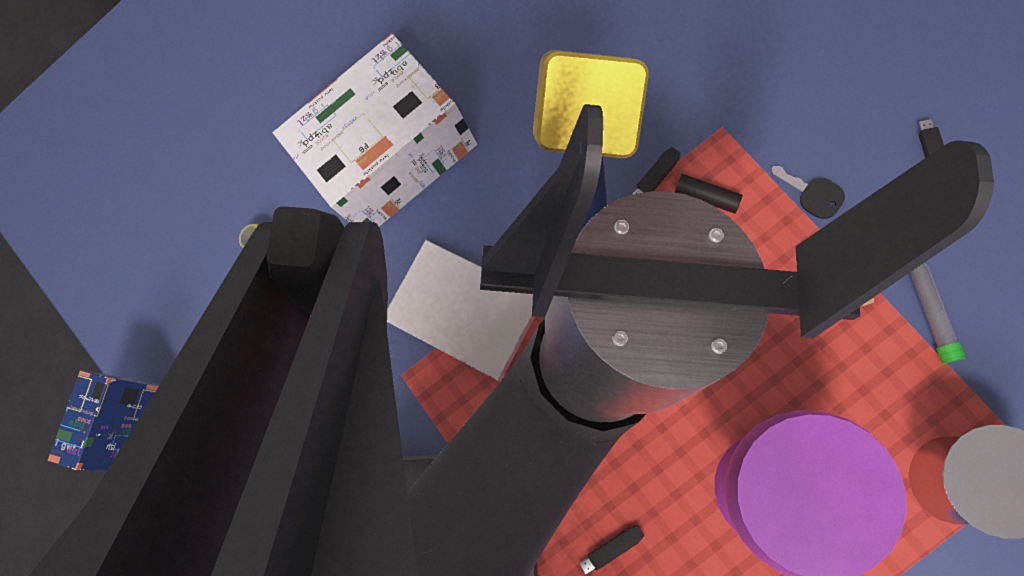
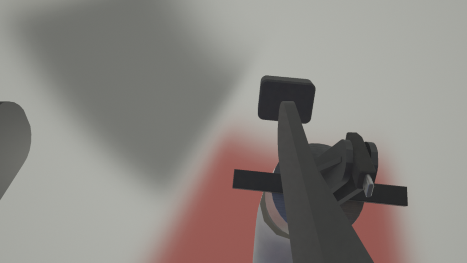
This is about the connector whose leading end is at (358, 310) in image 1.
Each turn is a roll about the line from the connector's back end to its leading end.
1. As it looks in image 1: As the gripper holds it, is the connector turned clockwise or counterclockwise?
clockwise

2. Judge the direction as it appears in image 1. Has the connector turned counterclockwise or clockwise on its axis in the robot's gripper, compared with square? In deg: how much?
5° clockwise

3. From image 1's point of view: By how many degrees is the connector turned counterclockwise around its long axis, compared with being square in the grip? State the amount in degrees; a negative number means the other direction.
-5

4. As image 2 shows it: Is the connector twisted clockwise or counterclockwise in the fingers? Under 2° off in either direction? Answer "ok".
counterclockwise
